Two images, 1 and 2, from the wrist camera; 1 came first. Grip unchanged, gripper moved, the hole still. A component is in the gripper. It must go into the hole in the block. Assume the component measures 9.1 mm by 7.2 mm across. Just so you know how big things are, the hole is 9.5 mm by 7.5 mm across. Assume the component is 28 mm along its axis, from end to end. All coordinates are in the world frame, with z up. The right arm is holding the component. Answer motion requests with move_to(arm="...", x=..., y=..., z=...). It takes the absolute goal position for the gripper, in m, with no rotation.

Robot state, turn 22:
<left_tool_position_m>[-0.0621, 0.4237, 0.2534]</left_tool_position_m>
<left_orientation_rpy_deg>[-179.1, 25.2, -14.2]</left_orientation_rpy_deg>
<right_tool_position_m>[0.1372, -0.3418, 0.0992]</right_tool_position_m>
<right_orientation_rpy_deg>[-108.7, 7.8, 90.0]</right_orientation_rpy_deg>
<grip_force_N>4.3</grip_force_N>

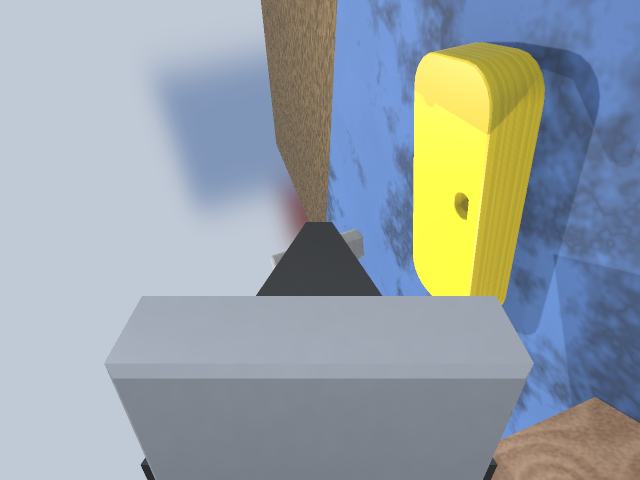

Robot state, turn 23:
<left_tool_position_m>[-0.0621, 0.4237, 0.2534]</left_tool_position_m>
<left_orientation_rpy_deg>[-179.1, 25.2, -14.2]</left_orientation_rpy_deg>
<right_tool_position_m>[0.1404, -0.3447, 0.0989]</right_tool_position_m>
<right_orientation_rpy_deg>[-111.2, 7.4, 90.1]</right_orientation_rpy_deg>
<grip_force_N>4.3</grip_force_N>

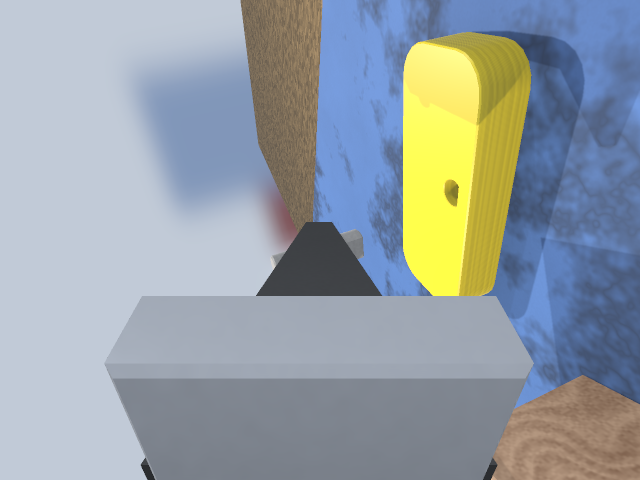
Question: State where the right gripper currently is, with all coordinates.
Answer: [0.1404, -0.3447, 0.0989]
